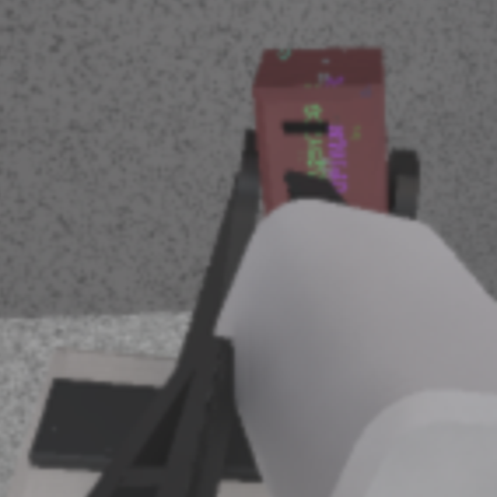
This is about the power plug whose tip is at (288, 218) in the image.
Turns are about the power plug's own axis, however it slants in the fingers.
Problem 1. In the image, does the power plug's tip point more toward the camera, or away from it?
Away
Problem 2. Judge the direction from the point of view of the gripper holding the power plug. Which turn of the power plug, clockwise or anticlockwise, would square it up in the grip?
Anticlockwise
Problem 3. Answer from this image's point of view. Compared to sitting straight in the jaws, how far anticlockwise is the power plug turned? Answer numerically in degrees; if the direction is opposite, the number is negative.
-25.9
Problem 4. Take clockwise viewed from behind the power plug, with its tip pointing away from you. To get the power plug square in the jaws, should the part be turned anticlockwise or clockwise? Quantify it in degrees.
25.9° anticlockwise
